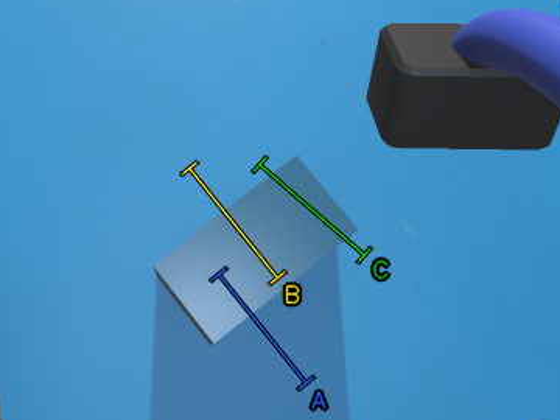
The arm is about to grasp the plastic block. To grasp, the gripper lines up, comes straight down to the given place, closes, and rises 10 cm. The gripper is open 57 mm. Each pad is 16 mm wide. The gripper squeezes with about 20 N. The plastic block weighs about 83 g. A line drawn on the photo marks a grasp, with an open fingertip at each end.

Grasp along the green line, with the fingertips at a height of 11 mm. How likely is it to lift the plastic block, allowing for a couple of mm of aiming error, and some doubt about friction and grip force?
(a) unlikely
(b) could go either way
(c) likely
c
